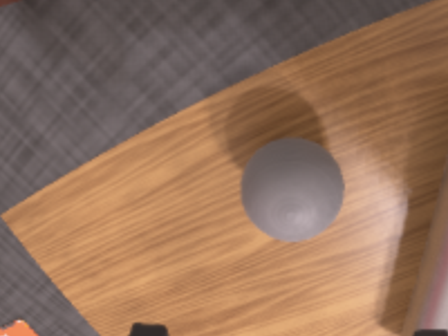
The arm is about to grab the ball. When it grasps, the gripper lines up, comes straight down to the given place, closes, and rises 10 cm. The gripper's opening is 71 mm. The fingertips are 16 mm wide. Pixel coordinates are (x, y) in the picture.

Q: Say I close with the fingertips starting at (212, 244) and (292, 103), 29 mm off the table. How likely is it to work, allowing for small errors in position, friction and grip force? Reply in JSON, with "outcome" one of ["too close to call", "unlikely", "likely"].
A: {"outcome": "too close to call"}
